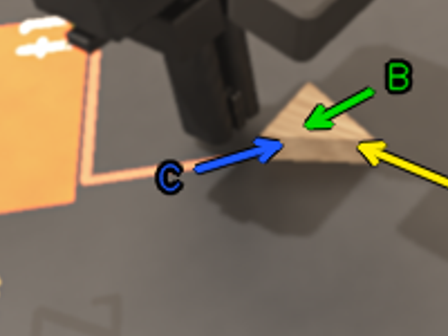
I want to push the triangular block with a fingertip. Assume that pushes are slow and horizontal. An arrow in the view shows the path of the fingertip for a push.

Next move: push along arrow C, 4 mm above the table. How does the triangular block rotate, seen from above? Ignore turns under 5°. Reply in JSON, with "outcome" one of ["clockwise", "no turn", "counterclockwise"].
{"outcome": "no turn"}

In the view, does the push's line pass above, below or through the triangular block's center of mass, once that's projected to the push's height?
Through it

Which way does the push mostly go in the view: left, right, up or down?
right
